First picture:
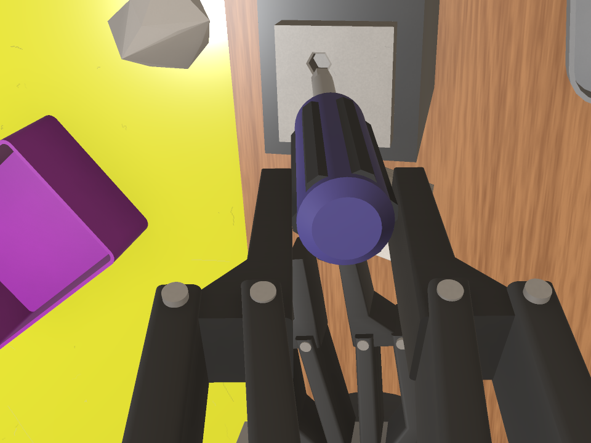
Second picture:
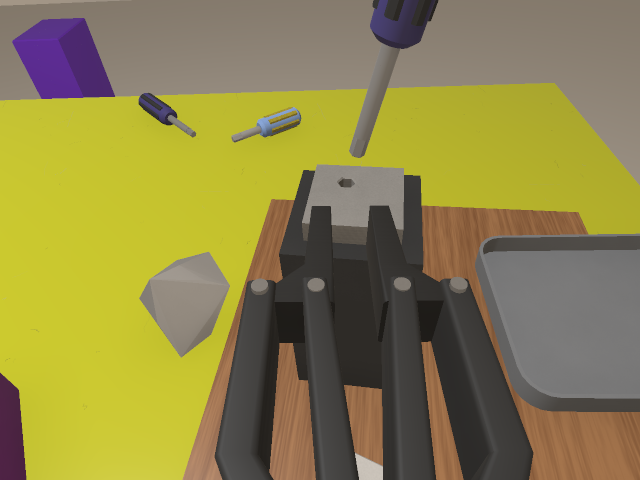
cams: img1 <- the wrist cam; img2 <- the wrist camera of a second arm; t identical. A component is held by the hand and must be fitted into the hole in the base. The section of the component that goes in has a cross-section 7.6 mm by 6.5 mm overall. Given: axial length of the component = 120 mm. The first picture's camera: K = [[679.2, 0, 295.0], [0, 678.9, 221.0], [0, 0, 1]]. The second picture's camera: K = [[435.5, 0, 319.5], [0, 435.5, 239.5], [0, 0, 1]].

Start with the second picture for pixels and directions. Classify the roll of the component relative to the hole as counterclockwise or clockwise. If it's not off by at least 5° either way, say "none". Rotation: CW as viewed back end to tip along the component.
none

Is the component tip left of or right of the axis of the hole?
right

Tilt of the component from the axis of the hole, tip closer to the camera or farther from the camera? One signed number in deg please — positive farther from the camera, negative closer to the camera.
1.4

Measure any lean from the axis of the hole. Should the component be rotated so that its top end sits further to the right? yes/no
no

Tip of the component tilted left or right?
Left

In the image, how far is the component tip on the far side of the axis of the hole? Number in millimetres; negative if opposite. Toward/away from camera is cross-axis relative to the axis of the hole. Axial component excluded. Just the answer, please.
-1.0
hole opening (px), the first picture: (318,63)
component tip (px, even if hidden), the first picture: (321,77)
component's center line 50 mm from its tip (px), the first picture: (328,120)
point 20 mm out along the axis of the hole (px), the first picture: (307,77)
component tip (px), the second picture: (356,153)
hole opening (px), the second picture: (346,182)
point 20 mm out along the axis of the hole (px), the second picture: (346,147)
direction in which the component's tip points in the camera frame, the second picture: [-0.20, 0.68, 0.71]
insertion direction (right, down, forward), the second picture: [0.04, 0.72, 0.70]
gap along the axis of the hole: 17.0 mm
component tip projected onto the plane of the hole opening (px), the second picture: (355,183)
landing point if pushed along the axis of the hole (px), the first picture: (330,65)
